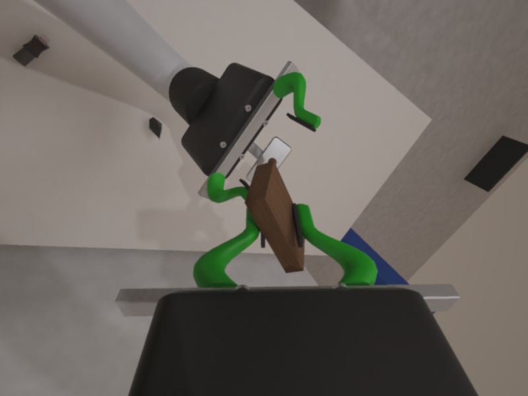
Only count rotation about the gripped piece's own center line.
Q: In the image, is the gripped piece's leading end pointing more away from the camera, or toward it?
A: Away
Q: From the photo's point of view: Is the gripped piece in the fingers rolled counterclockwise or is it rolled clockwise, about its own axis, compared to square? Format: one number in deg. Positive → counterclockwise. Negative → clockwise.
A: 25
